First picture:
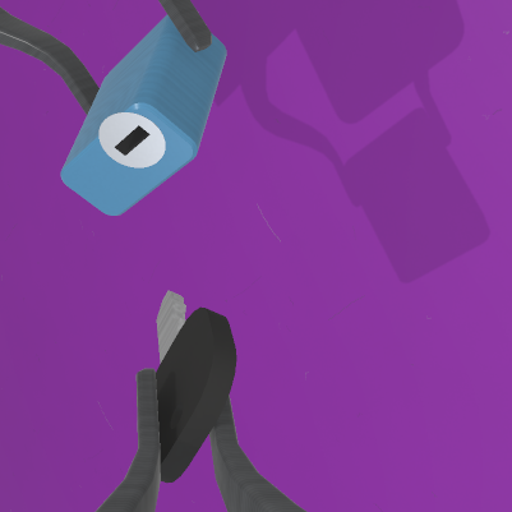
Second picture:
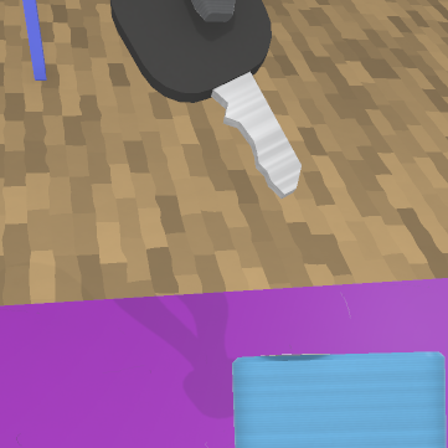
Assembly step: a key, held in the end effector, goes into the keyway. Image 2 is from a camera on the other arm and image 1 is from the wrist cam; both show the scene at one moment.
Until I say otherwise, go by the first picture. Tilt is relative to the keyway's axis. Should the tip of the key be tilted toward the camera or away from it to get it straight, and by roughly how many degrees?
Toward the camera, 28°
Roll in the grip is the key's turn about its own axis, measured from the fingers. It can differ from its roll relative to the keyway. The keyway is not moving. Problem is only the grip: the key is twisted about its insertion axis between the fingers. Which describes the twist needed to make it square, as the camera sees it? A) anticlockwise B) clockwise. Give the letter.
A
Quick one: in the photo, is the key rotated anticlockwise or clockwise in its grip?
It's rotated clockwise in its grip.
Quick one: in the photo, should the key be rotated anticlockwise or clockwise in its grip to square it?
It should be rotated anticlockwise in its grip.
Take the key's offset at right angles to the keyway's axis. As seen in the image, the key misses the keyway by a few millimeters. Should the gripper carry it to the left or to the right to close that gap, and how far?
To the left, 17.4 mm
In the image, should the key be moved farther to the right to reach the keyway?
No
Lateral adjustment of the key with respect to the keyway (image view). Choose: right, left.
Left
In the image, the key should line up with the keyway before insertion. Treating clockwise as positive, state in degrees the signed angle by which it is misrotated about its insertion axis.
-15°
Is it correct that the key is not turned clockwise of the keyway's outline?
Yes
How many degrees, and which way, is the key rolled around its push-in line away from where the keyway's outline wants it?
15° counterclockwise.
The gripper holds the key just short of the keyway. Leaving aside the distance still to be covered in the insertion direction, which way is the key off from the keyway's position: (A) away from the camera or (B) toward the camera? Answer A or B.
A
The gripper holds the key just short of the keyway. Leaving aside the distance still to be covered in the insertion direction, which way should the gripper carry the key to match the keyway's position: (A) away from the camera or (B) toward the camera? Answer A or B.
B
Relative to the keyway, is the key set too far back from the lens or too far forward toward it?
Too far back from the lens, 8.2 mm.
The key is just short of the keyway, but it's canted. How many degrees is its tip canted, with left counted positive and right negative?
+8°
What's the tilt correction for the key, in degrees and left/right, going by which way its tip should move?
8° right
